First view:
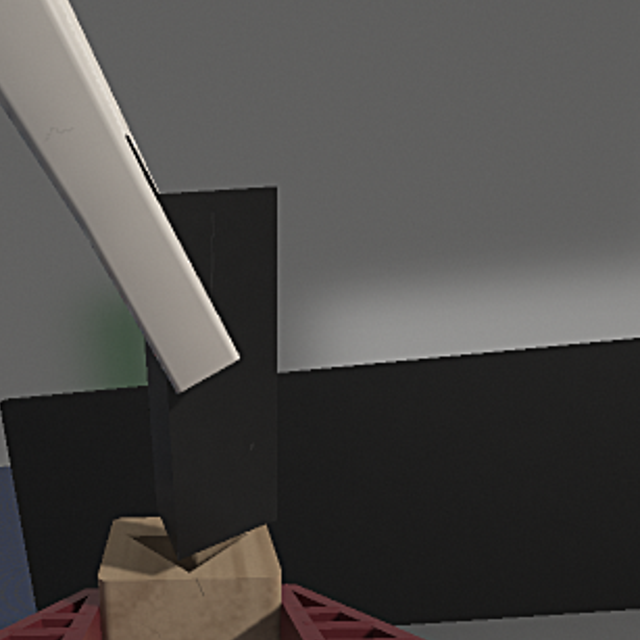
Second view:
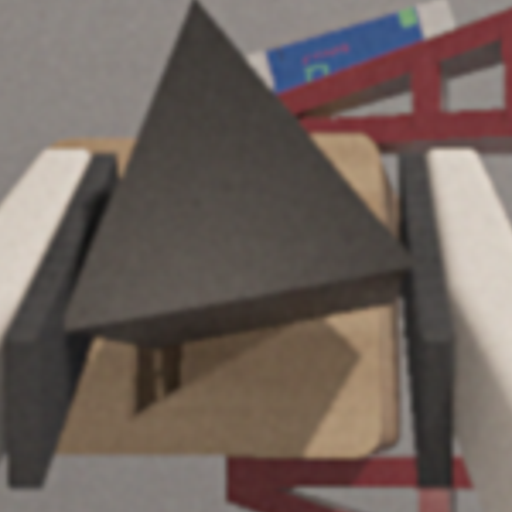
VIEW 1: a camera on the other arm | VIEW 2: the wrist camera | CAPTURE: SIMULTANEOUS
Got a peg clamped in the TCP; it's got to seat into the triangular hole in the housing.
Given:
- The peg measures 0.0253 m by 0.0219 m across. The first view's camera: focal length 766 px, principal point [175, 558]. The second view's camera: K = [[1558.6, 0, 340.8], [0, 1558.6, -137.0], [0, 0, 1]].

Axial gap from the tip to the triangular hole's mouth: 5.6 mm
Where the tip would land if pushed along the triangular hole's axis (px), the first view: [204, 555]
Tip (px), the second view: [263, 256]
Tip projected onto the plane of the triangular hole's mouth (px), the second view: [270, 262]
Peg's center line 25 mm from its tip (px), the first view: [198, 400]
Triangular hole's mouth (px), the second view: [205, 291]
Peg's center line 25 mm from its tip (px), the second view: [250, 235]
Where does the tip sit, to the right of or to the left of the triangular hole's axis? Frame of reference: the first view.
Right
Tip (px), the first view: [204, 528]
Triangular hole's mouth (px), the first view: [188, 544]
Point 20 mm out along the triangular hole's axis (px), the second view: [169, 273]
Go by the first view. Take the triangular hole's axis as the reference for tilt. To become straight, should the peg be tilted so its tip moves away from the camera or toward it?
It should be tilted so its tip moves toward the camera.
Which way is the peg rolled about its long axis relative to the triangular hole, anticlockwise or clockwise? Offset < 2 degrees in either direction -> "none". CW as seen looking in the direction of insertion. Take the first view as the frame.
Clockwise
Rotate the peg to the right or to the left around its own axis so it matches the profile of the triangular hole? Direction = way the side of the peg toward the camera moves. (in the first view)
Right
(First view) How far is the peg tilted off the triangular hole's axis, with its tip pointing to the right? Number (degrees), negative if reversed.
2
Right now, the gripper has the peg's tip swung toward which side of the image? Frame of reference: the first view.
Right
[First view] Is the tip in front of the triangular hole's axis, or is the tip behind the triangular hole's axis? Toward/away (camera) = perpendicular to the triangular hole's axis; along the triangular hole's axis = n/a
In front
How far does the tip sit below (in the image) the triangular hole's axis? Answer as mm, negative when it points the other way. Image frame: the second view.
-3.0
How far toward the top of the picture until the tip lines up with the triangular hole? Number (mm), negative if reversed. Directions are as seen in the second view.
-3.0
